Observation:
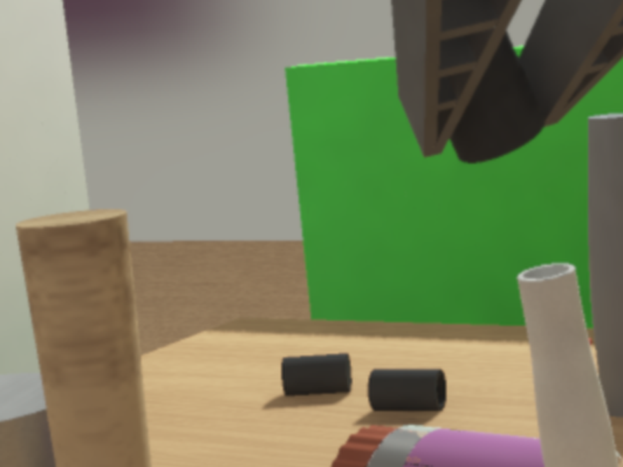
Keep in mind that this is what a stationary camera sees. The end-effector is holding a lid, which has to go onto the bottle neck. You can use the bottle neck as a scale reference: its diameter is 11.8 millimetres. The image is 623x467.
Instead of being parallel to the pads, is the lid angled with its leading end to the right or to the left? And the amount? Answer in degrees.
16 degrees right

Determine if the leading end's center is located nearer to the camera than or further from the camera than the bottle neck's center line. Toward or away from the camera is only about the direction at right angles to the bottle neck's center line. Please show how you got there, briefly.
Leading end at (501, 140), bottle neck at (545, 271)
Gap along the axis ≈ 29.5 mm
Pushed straight on, it lands at (528, 282)
Its miss has a component of 7.2 px nearer to the camera
Scale that way ≈ 1.21 px/mm
Offset = 7.2 / 1.21 = 6.0 mm
Answer: nearer

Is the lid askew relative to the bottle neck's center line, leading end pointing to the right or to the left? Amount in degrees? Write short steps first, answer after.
Leading end at (501, 140)
10 mm back along its center line: (482, 96)
If it were straight, that would be at (492, 90)
The difference has a component of 10.9 px to the left
At about 5.16 px/mm, that's 10.9 / 5.16 = 2.1 mm
Its tail end leans asin(2.1 / 10) = 12° that way, so its leading end points to the right
Answer: 12 degrees right

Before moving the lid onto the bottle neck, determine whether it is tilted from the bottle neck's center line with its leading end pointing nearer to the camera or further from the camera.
further

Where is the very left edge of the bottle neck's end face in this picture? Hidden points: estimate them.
(517, 277)

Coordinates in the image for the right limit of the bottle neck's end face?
(574, 266)

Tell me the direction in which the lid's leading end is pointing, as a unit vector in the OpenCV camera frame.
[0.42, 0.84, 0.35]
